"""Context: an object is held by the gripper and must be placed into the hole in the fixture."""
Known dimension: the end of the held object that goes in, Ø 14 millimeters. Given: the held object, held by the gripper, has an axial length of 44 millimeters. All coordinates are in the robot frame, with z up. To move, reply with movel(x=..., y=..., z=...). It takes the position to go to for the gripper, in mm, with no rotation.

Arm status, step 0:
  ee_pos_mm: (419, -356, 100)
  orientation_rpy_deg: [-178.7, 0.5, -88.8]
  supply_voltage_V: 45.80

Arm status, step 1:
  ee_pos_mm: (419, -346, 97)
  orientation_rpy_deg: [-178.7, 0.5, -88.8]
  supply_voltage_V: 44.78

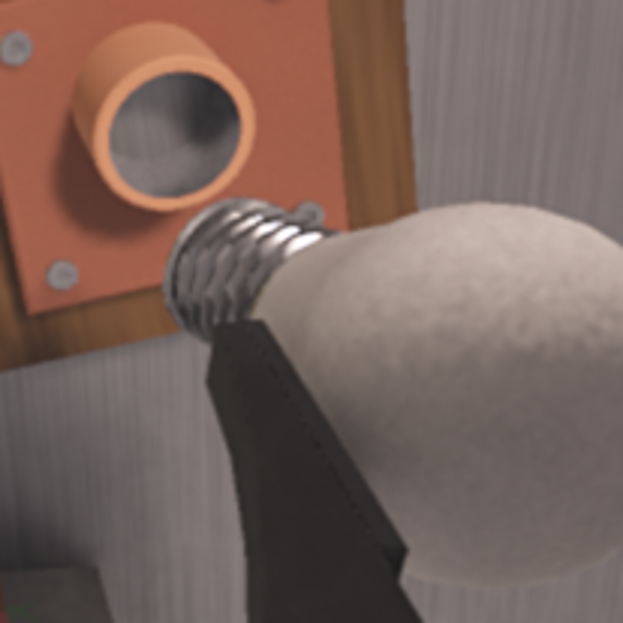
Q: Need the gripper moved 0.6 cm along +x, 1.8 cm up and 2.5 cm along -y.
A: movel(x=425, y=-371, z=115)
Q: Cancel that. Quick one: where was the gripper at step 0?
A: (419, -356, 100)
